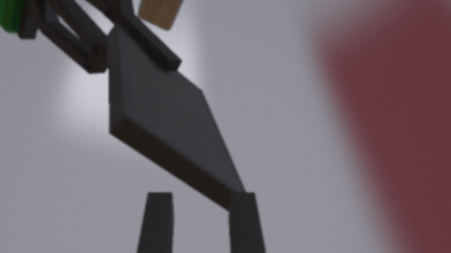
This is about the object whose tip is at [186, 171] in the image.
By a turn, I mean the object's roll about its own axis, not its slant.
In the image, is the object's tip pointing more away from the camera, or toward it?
toward
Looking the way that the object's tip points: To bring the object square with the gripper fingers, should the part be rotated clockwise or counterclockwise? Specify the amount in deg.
clockwise, 17°
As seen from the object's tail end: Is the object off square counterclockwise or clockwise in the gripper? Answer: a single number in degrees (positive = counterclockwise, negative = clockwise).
17
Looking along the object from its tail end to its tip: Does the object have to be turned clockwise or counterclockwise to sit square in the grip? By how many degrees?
clockwise, 17°
